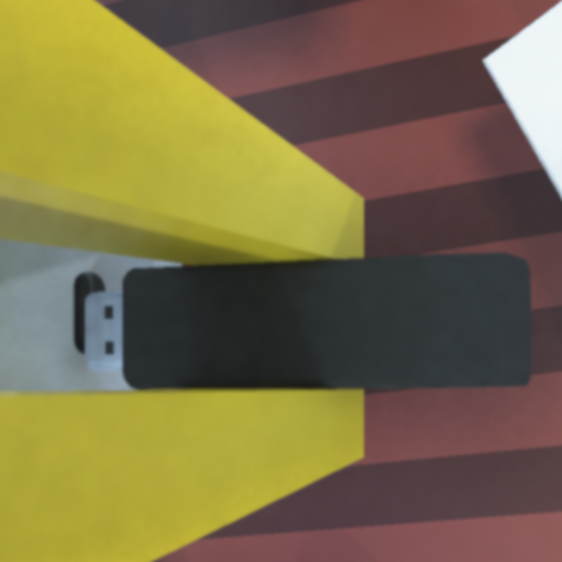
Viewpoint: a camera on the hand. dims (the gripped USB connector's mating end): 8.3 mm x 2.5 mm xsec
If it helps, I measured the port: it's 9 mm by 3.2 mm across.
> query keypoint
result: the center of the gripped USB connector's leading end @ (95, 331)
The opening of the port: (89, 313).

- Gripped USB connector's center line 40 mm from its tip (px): (437, 323)
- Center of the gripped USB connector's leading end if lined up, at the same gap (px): (101, 313)
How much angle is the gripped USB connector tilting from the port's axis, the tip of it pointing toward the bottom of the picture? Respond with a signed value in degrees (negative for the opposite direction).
0.4
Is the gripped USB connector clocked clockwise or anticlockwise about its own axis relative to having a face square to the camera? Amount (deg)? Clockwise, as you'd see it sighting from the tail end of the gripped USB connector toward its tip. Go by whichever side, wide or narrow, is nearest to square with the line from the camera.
Clockwise, 5.3 deg
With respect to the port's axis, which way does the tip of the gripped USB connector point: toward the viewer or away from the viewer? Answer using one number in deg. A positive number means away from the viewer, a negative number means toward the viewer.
-0.1
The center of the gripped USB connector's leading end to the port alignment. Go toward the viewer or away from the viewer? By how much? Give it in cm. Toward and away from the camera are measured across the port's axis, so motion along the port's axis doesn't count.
Away, 0.08 cm
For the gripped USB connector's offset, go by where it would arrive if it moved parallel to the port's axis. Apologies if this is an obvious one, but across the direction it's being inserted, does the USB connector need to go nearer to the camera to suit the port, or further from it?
further
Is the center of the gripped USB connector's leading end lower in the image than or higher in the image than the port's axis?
Lower
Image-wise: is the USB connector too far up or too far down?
Too far down
